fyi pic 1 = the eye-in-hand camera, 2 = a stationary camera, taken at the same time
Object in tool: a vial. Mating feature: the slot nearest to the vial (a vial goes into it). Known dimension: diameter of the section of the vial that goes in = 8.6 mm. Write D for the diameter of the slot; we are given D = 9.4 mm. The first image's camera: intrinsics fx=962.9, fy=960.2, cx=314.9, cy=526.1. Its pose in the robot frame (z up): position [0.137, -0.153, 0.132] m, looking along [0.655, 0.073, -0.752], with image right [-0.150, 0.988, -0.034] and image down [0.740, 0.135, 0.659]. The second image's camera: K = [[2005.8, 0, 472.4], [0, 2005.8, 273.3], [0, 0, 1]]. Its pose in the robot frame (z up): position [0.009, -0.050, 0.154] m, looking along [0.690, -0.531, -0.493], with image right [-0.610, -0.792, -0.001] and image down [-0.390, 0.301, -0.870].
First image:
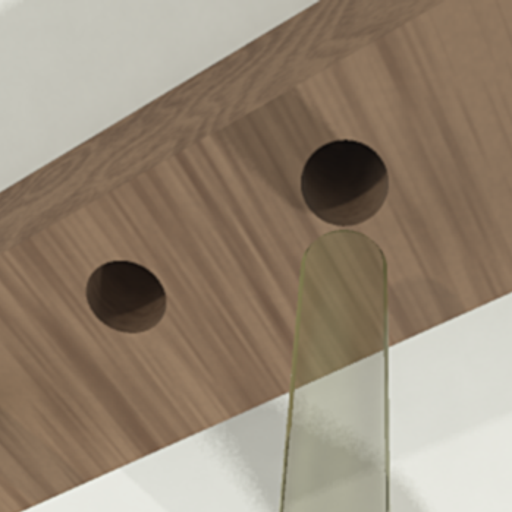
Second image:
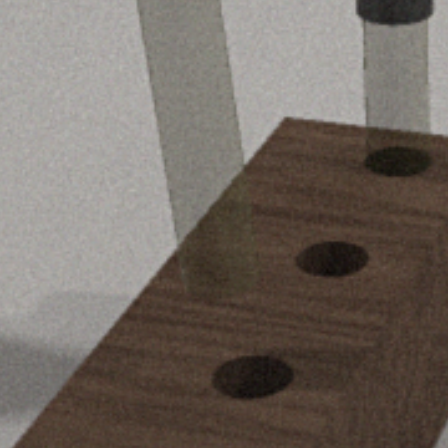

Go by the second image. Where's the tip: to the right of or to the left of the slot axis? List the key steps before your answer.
Tip at [223, 284], slot at [252, 376]
Gap along the axis ≈ 10.6 mm
Pushed straight in, it lands at [229, 364]
Its miss has a component of 22.6 px to the left
Scale that way ≈ 8.83 px/mm
Offset = 22.6 / 8.83 = 2.6 mm
=> Left

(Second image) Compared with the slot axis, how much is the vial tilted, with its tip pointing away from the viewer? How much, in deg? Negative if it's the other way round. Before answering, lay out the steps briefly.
If it were straight, the vial would be seen about 60° from end-on
It's seen about 67° from end-on
Its rear end leans 67 - 60 = 7° away from the viewer, so its tip points toward the viewer
=> -7

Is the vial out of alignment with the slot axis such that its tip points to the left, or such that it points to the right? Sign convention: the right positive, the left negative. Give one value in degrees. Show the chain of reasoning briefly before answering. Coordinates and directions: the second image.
Tip at [223, 284]
30 mm back along its center line: [182, 27]
If it were straight, that would be at [205, 35]
The difference has a component of 22.4 px to the left
At about 9.57 px/mm, that's 22.4 / 9.57 = 2.3 mm
Its rear end leans asin(2.3 / 30) = 4° that way, so its tip points to the right
=> 4

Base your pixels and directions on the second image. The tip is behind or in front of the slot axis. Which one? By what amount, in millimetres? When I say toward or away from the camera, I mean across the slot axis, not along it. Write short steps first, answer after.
The second image: tip at [223, 284], slot at [252, 376]
The first image: tip at [344, 264], slot at [344, 184]
Let g be the gap along the axis, d the offset away from the second image's camera, and s the offset to the right in the second image
s ≈ -2.6 mm
In the second image it looks 10.5 mm out along the axis: 0.85 g + 0.53 d = 10.5
In the first image it looks 0.2 mm across the axis (right is positive): -0.61 d - 0.79 s = 0.2
Solving: g = 10.5 mm, d = 3.0 mm
=> 3.0 mm behind
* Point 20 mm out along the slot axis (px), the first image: [342, 270]
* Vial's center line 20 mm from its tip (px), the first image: [339, 396]
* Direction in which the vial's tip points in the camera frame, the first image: [0.04, -0.75, 0.66]
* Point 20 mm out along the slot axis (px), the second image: [242, 221]
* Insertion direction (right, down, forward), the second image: [0.00, 0.87, 0.49]
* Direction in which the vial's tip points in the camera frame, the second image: [0.09, 0.91, 0.40]
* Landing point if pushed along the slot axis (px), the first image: [345, 220]

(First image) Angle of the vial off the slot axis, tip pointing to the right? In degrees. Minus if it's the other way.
0
